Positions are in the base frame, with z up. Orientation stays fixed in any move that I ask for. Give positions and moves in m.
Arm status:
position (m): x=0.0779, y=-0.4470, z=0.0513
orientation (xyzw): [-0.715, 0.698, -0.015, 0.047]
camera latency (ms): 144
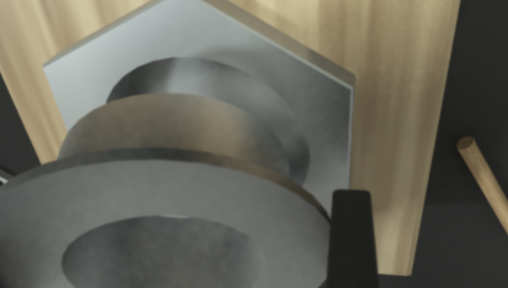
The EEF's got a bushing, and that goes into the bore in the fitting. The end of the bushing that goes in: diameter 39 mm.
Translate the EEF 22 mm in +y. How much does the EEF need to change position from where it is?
x=0.0000, y=0.0220, z=0.0000
